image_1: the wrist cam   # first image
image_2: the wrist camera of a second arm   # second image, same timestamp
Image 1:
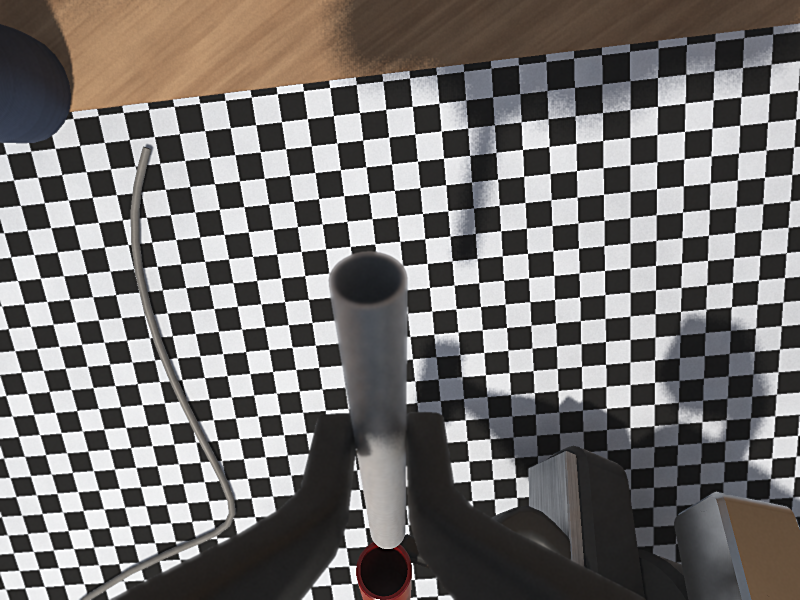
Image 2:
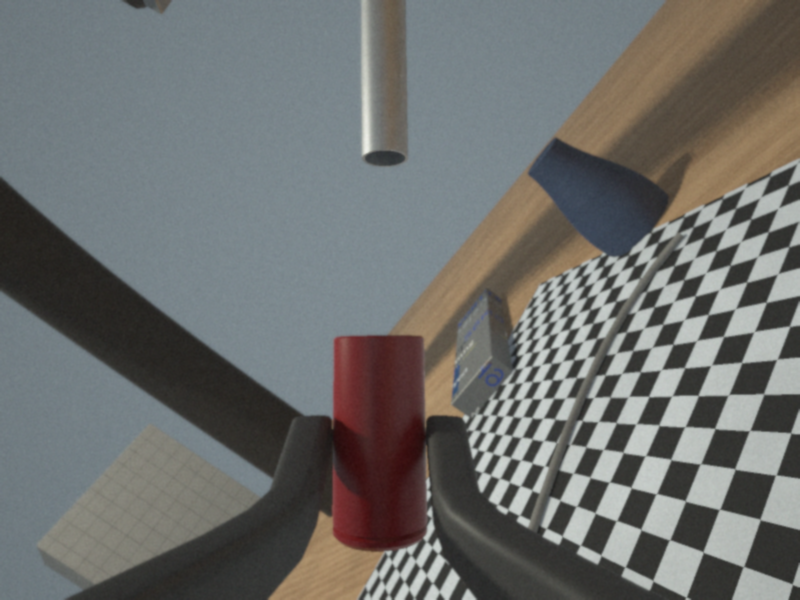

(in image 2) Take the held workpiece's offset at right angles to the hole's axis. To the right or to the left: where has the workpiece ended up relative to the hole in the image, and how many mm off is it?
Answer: To the right, 1 mm
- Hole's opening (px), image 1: (384, 569)
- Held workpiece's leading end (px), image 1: (387, 529)
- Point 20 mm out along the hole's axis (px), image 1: (381, 549)
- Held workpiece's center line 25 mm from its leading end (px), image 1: (384, 491)
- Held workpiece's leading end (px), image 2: (385, 158)
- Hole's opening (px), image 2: (378, 336)
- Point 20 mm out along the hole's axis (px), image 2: (378, 226)
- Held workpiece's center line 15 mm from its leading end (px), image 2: (384, 80)
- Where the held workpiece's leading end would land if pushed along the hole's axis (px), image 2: (386, 336)
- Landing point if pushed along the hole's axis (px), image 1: (390, 564)
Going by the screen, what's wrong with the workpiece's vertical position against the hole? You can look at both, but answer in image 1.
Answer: It's high
